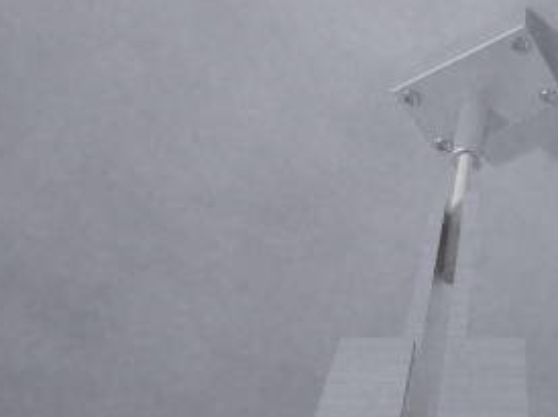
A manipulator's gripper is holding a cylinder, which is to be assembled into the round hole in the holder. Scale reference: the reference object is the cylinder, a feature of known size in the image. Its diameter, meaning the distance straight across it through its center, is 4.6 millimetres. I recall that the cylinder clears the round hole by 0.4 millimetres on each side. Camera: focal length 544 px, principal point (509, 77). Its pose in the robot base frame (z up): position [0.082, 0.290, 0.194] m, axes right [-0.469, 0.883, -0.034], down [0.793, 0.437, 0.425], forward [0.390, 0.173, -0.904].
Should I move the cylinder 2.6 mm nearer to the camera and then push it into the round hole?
No. That move goes the wrong way. Tilt the cylinder's rear end 2° further from the camera, pivoting on its leading end. Shift the cylinder 2.6 mm further from the camera. Then guide it straight in.
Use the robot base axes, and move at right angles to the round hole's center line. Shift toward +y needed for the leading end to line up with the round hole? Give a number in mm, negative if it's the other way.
1.0
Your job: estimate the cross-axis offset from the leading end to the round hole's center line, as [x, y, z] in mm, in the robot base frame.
[2.4, 1.0, 0.0]
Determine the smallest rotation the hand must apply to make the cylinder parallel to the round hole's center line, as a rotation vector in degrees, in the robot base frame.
[1, 2, 0]
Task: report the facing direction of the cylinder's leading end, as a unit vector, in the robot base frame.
[0.04, -0.02, -1.00]
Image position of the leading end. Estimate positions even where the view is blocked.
(466, 159)
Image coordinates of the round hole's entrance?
(466, 162)
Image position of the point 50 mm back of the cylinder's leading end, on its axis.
(451, 270)
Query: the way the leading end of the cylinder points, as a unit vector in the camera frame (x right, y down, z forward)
[0.00, -0.40, 0.92]
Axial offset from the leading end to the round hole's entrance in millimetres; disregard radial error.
2.1 mm
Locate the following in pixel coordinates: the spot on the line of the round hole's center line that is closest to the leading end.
(465, 165)
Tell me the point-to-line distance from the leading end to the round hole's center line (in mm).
2.6 mm
